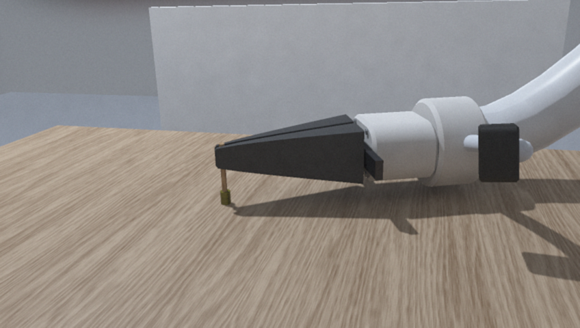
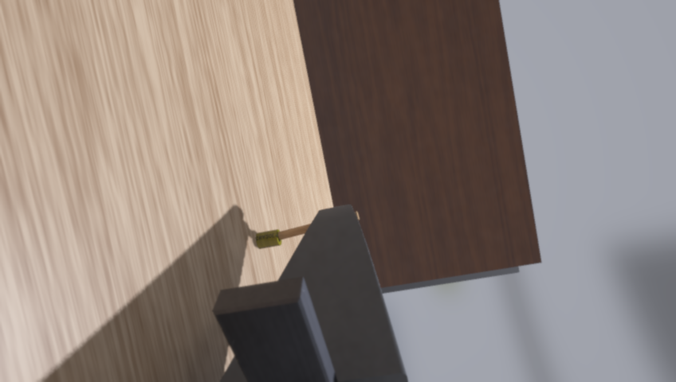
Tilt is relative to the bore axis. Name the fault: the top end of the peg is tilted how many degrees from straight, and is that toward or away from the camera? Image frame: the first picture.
5.2 degrees toward the camera

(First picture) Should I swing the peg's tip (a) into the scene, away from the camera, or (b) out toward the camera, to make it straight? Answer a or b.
b
